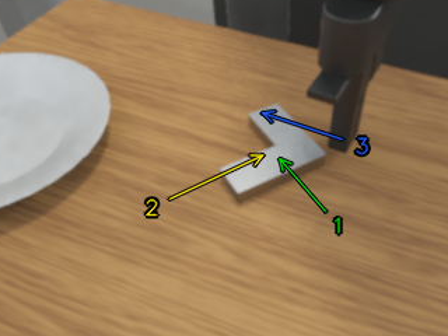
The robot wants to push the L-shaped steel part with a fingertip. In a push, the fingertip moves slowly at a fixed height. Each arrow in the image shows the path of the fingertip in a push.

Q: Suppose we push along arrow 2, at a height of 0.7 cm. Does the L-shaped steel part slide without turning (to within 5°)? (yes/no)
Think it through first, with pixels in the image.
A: The push goes from [169, 199] to [262, 155].
In the image, it goes mostly right.
The center of mass is at [274, 152].
The push's line passes through the center of mass.
Pushing right, through the center of mass, slides it with almost no turn.
Answer: yes
